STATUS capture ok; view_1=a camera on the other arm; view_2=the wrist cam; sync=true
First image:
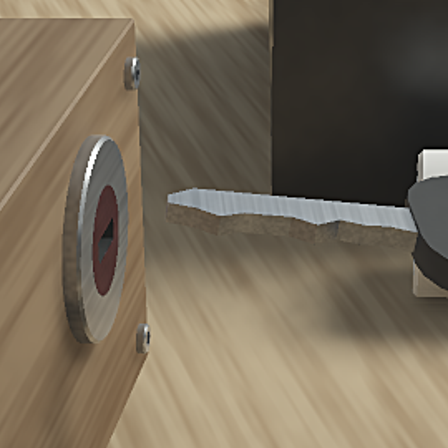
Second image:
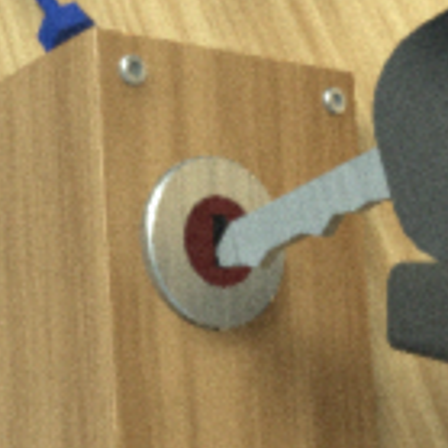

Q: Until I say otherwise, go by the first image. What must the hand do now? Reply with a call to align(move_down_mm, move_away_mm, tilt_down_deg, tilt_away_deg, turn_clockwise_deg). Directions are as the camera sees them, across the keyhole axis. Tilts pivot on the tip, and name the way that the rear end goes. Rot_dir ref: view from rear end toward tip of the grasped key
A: align(4.0, 5.8, -3, -16, 0)
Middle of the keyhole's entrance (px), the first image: x=105, y=240
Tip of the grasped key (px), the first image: x=166, y=208
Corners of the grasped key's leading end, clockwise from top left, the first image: x=167, y=194, x=168, y=202, x=165, y=222, x=165, y=214
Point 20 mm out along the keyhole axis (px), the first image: x=277, y=247
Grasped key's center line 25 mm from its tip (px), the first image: x=390, y=229
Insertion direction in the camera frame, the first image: [-0.94, -0.07, 0.33]
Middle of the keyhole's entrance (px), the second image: x=221, y=241
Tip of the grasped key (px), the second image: x=224, y=258
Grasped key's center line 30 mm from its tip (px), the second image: x=412, y=165
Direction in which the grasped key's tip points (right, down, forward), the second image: [-0.68, 0.31, 0.66]
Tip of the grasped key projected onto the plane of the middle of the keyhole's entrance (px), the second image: x=188, y=266
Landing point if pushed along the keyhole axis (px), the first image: x=95, y=205

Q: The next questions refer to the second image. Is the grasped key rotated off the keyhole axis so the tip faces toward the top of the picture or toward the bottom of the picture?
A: Down

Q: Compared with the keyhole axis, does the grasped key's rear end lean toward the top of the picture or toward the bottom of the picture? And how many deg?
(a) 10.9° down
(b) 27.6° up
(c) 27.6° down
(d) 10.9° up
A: d

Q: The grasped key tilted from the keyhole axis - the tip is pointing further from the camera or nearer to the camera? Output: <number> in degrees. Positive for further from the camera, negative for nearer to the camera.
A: -12.2
